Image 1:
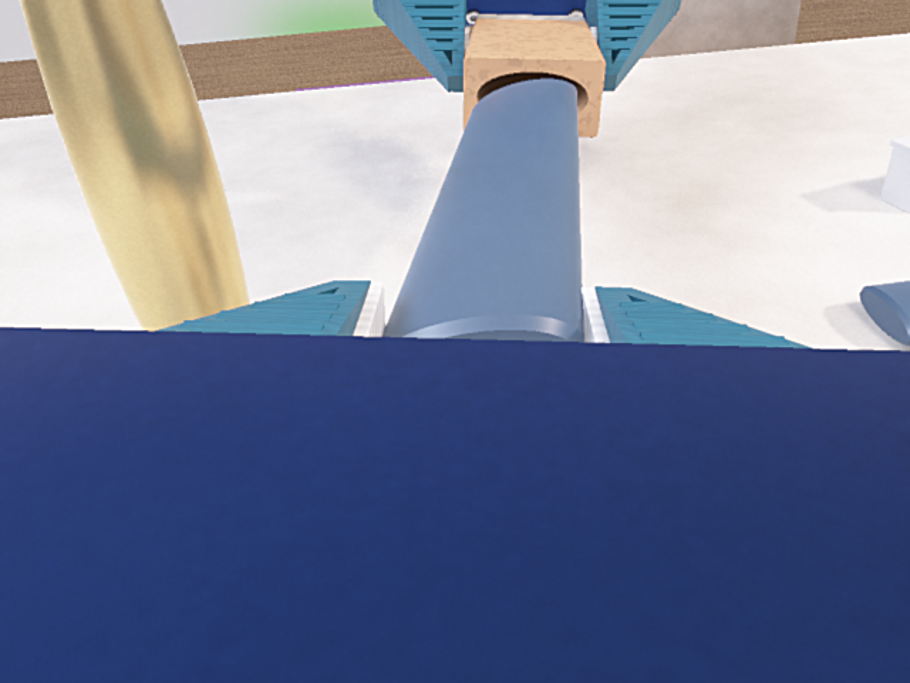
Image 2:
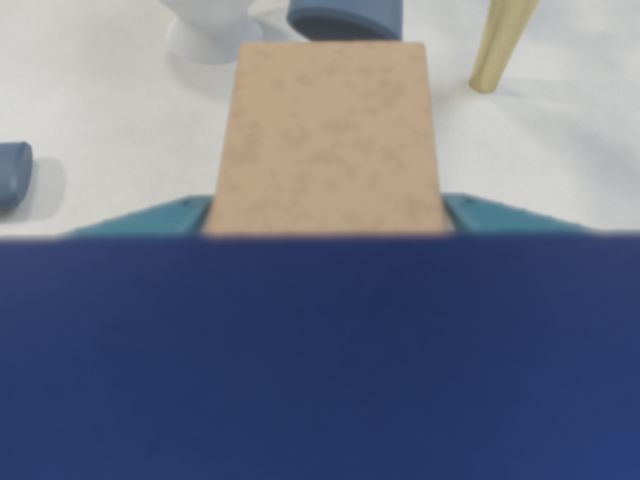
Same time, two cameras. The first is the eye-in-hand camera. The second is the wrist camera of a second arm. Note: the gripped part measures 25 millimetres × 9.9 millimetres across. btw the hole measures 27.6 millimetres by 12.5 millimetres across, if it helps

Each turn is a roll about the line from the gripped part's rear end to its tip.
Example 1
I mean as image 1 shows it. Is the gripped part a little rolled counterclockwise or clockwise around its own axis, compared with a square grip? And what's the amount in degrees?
Counterclockwise, 15°
